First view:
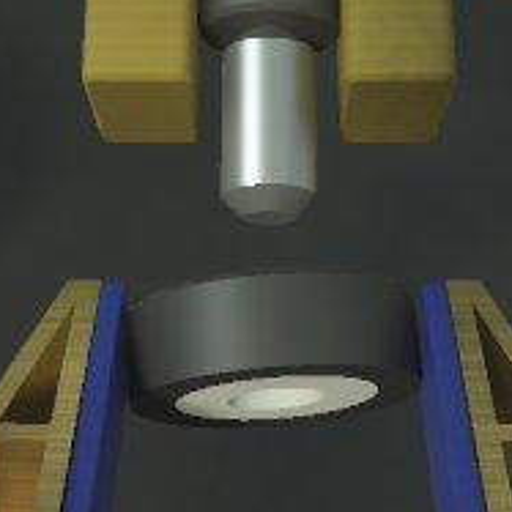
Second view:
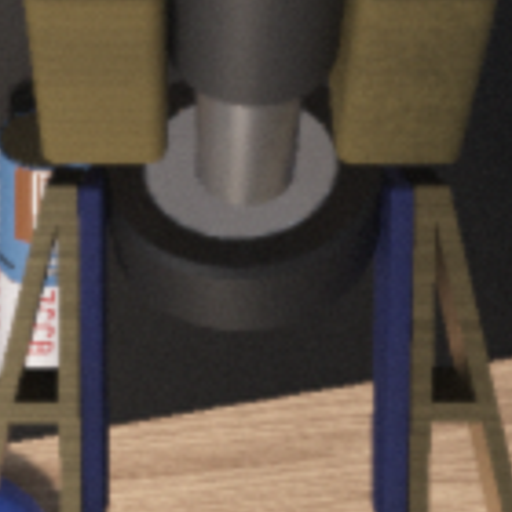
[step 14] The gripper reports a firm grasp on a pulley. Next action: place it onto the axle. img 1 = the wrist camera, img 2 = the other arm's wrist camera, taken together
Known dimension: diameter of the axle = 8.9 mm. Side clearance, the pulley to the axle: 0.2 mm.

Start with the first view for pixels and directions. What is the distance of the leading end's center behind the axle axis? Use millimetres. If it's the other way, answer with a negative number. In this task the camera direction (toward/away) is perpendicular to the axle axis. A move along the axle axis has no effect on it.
7.3
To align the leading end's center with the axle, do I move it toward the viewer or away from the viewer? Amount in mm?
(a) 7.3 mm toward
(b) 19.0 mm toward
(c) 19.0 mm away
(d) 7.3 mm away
a
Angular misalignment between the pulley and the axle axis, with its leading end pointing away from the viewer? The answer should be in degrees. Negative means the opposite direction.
4
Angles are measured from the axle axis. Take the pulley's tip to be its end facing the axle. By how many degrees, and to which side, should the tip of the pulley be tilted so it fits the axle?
4° to the right
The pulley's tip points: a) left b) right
a
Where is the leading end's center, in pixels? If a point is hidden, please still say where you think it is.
(269, 307)
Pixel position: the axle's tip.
(269, 218)
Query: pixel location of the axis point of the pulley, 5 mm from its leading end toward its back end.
(273, 358)
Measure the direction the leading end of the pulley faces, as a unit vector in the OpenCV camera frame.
[-0.08, -0.88, 0.48]
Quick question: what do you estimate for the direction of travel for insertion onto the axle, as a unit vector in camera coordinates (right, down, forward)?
[0.00, -0.91, 0.42]
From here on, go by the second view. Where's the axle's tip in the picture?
(244, 179)
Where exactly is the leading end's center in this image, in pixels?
(240, 161)
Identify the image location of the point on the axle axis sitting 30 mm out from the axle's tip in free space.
(235, 346)
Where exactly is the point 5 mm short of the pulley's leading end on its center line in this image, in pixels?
(242, 194)
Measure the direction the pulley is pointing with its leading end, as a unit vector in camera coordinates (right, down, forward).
[-0.08, -0.67, -0.73]
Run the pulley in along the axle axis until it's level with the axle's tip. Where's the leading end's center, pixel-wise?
(242, 117)
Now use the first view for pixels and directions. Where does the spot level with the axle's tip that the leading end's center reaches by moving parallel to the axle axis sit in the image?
(269, 237)
